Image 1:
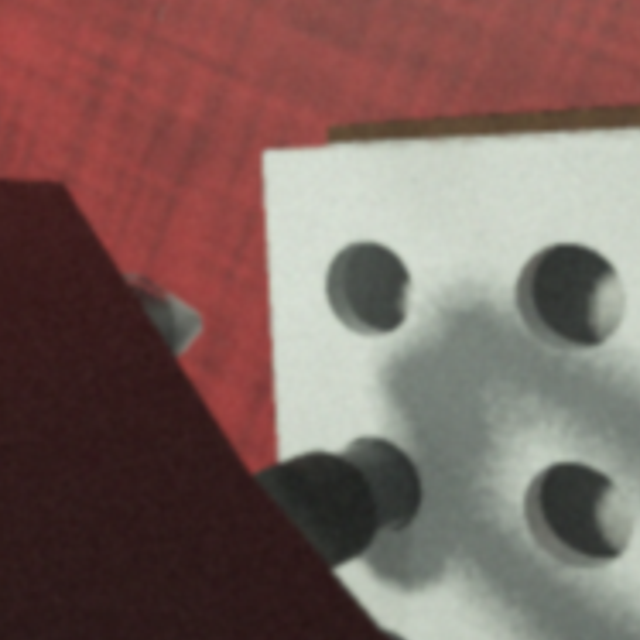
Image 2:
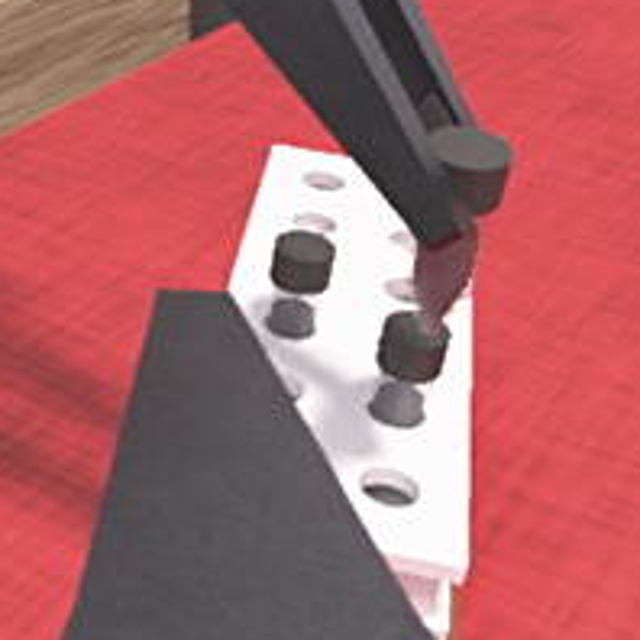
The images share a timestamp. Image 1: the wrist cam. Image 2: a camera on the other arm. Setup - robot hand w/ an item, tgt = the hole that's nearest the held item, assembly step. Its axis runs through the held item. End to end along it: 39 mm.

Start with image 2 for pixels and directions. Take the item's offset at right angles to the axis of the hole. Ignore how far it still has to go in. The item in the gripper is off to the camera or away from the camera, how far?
To the camera, 1.1 mm.
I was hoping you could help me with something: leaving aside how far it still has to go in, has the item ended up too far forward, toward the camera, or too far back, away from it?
forward
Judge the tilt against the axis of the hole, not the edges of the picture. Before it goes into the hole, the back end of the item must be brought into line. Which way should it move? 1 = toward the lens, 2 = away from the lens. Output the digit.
2
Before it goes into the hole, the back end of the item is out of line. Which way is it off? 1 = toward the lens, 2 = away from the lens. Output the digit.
1
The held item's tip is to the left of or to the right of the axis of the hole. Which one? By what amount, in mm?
left, 0.2 mm
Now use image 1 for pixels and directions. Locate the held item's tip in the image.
(191, 323)
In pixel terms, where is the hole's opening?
(367, 289)
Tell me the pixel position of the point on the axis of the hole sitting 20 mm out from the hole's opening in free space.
(283, 310)
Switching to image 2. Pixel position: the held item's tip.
(428, 329)
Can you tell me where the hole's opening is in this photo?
(389, 487)
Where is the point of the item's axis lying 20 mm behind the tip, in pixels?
(449, 240)
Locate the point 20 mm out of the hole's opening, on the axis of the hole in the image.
(409, 407)
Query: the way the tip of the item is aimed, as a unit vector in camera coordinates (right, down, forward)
[-0.05, 0.80, 0.60]
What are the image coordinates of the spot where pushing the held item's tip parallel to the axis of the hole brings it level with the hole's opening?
(388, 490)
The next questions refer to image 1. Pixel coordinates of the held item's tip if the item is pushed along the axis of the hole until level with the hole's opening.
(369, 281)
